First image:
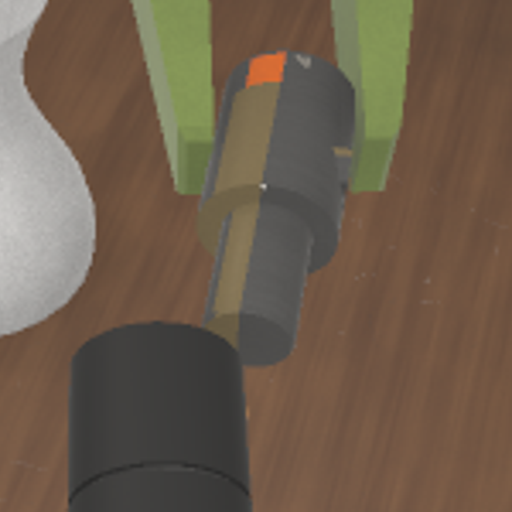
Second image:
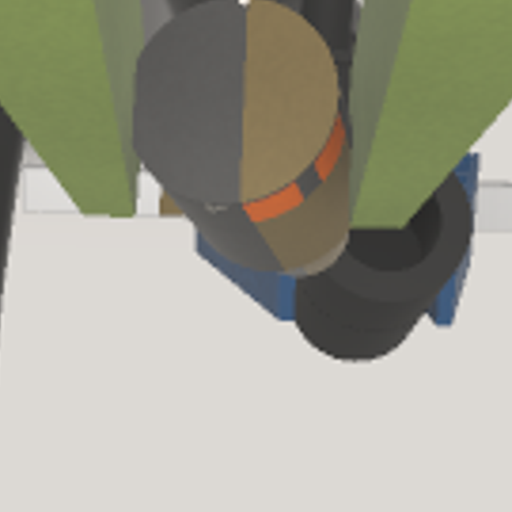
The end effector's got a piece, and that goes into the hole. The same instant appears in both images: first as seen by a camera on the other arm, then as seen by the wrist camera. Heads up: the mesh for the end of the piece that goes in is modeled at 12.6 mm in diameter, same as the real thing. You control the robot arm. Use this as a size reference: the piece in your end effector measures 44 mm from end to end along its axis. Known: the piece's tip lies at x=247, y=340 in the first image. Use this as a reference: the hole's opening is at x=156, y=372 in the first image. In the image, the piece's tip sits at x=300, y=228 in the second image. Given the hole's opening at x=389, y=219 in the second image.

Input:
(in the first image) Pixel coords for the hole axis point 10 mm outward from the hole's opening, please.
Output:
x=155, y=308
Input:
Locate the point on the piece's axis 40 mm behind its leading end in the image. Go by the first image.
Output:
x=287, y=120
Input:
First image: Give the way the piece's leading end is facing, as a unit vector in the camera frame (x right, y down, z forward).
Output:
[-0.15, 0.84, -0.51]
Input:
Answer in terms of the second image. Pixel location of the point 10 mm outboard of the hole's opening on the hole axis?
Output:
x=399, y=197
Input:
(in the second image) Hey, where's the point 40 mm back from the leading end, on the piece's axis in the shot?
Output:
x=238, y=113
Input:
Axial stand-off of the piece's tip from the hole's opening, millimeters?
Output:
7.1 mm
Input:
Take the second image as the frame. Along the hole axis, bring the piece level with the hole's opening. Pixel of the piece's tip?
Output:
x=297, y=243
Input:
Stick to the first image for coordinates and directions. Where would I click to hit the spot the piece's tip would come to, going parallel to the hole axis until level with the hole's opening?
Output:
x=250, y=386
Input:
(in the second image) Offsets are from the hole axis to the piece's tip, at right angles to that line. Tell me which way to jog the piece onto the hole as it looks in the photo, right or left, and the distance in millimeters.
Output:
Right, 10.5 millimeters
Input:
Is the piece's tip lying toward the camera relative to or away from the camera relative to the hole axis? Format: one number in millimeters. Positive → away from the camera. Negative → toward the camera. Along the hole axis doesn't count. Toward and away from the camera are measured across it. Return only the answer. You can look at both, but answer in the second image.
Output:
-6.9
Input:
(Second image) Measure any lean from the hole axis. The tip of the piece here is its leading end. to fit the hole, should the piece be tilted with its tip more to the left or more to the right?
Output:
left
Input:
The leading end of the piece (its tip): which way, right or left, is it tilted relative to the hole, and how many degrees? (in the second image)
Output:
Right, 11°
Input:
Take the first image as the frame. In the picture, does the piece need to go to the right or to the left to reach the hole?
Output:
It needs to go to the left.
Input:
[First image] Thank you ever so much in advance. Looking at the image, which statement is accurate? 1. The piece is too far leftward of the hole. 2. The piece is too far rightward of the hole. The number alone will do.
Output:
2
